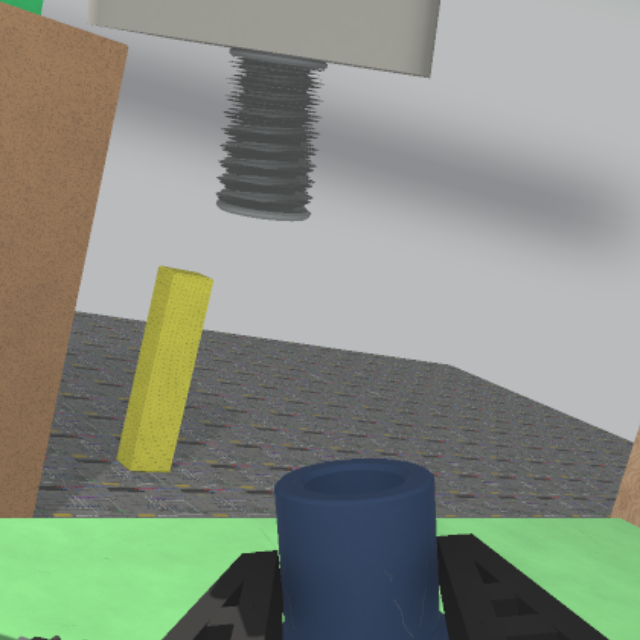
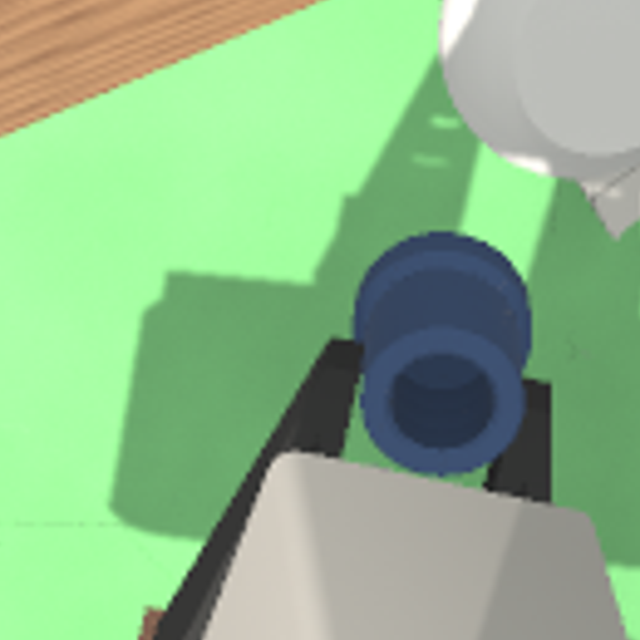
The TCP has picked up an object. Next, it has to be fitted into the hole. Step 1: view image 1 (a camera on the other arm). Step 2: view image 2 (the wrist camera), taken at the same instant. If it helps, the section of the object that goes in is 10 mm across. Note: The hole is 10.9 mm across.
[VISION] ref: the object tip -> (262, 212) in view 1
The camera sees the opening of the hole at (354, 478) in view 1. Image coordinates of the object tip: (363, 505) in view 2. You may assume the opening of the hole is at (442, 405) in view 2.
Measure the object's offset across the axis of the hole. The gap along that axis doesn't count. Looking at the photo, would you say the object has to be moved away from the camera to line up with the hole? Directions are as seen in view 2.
Yes

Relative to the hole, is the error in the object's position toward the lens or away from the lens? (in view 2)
Toward the lens

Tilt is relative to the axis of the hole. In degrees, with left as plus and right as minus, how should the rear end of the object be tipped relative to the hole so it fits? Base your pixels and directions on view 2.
+9°

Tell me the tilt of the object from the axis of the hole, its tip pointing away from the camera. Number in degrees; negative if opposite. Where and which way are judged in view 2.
-9

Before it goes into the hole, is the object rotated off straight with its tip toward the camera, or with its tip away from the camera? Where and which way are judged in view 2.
It's rotated with its tip toward the camera.

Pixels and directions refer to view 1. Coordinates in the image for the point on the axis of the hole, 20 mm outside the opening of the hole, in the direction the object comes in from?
(343, 291)

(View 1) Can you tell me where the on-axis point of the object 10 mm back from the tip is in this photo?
(273, 112)

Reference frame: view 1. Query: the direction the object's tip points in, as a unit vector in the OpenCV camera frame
[-0.14, 0.94, 0.31]

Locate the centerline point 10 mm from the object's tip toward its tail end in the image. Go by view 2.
(377, 573)

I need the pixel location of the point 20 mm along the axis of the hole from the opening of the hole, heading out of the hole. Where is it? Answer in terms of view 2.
(442, 495)

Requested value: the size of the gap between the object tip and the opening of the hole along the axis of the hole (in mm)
28

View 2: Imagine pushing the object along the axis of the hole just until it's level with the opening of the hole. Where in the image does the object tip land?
(372, 376)

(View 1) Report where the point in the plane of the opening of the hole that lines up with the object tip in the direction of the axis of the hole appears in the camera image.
(282, 478)

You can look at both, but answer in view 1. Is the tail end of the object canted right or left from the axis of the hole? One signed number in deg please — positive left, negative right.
-10

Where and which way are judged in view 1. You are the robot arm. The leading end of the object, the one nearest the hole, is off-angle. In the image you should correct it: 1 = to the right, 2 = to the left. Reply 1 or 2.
1
